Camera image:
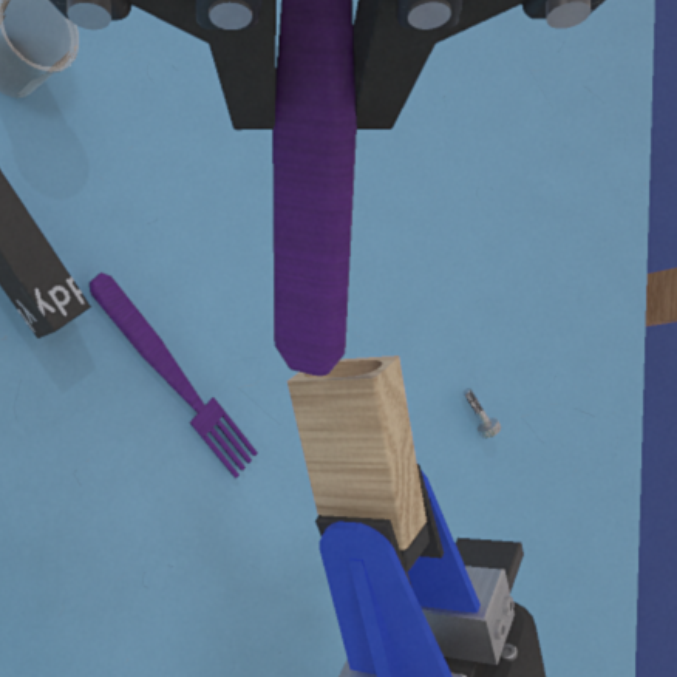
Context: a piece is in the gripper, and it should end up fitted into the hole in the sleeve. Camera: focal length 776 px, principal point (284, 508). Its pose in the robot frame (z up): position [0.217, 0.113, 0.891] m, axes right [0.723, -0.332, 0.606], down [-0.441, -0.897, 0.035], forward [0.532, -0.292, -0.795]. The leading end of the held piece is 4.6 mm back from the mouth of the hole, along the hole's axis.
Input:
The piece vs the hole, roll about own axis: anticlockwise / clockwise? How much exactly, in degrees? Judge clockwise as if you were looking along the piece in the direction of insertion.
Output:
Anticlockwise, 0.8°
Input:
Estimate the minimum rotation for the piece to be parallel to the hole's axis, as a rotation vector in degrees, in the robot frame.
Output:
[-16, 0, 2]
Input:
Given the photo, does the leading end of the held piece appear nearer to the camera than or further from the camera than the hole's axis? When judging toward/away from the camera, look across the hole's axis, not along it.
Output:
Nearer
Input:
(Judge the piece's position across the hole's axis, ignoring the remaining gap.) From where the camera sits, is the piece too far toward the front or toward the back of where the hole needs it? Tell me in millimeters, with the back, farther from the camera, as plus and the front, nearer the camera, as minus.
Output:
-11 mm
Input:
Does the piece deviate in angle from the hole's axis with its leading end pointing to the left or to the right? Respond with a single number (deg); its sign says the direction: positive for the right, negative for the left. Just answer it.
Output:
-12.4
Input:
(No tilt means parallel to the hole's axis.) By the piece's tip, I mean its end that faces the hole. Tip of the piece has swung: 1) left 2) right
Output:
1
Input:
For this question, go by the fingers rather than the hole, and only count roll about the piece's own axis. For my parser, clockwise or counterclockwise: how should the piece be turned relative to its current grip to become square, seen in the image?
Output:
counterclockwise
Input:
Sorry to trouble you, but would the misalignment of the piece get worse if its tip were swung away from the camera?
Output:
Yes
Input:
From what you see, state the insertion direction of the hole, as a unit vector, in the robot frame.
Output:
[0.00, -0.98, -0.18]
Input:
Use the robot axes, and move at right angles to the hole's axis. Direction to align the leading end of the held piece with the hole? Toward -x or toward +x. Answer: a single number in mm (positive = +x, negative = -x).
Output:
12
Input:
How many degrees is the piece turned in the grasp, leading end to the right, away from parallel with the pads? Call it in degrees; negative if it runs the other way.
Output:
0.0
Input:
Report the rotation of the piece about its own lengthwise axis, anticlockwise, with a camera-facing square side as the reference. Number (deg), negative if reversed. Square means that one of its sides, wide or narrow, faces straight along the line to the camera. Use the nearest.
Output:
-26.1
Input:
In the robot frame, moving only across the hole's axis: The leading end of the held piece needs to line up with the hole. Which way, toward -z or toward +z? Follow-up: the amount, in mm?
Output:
-z, 4 mm
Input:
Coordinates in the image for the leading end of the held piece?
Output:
(308, 368)
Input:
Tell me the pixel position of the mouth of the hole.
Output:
(342, 369)
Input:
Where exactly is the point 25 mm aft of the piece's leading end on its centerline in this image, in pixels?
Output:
(311, 224)
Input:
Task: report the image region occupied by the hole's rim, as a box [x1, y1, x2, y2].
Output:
[304, 359, 382, 378]
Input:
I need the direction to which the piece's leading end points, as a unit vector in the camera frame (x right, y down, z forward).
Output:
[0.00, 0.80, 0.59]
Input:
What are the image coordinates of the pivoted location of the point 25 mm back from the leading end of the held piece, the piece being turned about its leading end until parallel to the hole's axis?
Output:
(277, 222)
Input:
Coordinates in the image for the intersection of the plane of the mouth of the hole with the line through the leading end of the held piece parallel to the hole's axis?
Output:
(314, 393)
